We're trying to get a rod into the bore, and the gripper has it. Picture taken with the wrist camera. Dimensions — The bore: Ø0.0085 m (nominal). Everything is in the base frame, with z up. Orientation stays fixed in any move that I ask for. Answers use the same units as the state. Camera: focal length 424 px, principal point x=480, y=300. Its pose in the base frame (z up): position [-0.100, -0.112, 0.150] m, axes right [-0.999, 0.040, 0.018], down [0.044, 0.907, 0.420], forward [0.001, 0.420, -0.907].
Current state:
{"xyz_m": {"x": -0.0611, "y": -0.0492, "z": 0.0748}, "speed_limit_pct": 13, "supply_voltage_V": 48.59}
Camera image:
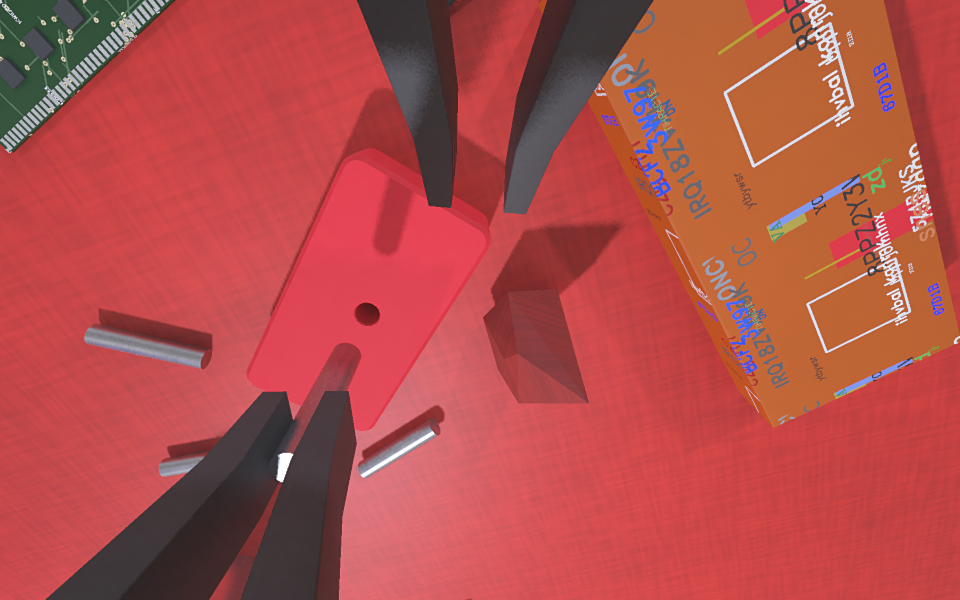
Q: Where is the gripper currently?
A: {"x": -0.0611, "y": -0.0492, "z": 0.0748}
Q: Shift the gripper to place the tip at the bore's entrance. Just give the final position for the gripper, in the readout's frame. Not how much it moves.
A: {"x": -0.0611, "y": -0.0492, "z": 0.0487}
